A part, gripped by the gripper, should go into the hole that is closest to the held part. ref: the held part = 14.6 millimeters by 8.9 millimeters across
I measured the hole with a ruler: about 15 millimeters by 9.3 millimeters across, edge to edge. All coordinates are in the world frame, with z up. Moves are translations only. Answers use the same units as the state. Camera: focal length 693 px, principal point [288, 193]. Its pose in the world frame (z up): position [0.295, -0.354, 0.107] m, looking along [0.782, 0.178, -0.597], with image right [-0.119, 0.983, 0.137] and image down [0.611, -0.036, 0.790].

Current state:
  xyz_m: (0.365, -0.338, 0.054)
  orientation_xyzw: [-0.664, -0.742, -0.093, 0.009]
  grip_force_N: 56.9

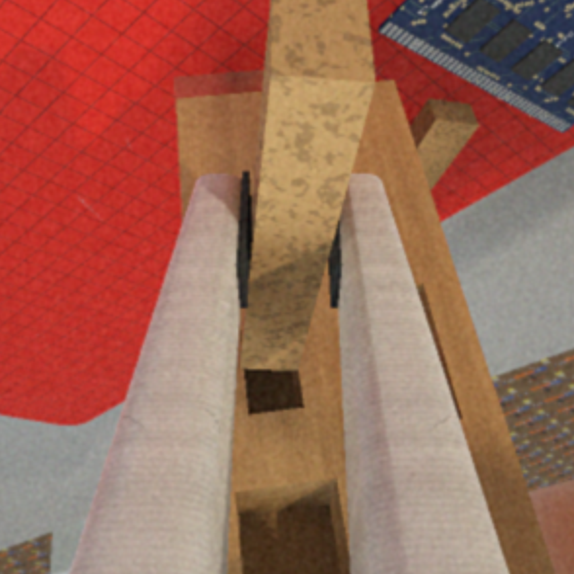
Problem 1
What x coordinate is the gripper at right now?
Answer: 0.365 m
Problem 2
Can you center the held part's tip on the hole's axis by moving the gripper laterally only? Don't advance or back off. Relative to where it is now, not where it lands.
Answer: (0.000, 0.000, 0.002)
